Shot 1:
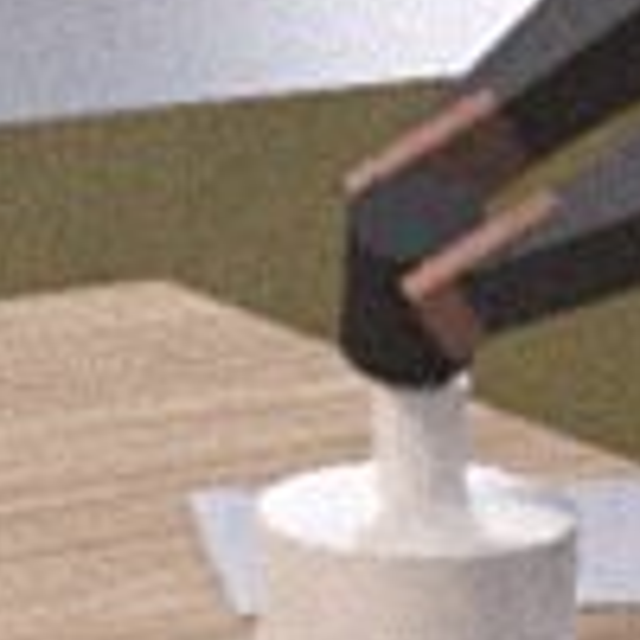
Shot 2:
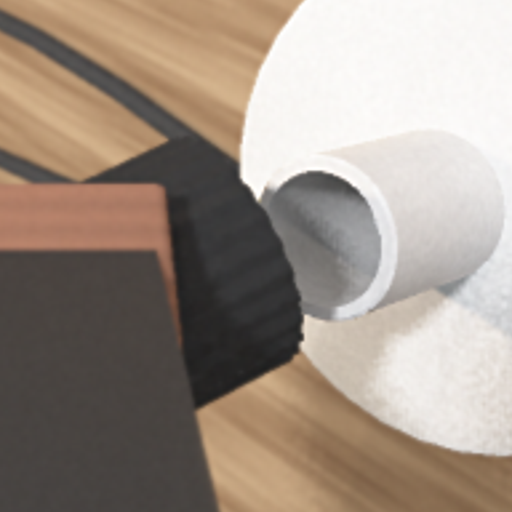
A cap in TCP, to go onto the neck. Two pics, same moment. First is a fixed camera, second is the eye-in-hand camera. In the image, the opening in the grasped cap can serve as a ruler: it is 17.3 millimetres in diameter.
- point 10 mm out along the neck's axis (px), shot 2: (254,259)
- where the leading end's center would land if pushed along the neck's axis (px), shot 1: (406,384)
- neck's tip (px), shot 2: (320,239)
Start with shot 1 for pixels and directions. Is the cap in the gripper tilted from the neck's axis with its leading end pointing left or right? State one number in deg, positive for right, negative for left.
-2
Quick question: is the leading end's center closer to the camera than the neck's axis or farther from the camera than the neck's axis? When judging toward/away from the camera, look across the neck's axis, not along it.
closer
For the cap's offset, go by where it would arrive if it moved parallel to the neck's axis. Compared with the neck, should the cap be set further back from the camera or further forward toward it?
Further back
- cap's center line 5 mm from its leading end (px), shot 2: (183,272)
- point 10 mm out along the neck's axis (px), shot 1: (423,321)
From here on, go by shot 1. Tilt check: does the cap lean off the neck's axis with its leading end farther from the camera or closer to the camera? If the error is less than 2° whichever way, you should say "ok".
farther
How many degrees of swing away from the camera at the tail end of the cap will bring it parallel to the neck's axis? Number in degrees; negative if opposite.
29
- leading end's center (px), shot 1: (407,342)
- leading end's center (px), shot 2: (229,250)
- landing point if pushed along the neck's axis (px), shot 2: (277,236)
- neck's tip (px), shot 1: (422,378)
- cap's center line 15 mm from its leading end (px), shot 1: (412,276)
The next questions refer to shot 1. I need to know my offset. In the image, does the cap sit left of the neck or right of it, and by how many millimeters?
Left of it, 2.6 mm
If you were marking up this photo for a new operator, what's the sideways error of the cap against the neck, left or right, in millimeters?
Left, 2.6 mm
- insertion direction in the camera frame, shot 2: [0.74, -0.17, 0.65]
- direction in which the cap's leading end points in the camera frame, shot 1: [0.01, 0.70, 0.71]
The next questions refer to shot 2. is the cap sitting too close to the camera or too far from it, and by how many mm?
too far from the camera, 4.7 mm
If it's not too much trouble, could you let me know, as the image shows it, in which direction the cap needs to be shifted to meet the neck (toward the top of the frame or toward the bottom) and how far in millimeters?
Toward the bottom of the frame, 1.5 mm
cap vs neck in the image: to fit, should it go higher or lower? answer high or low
low
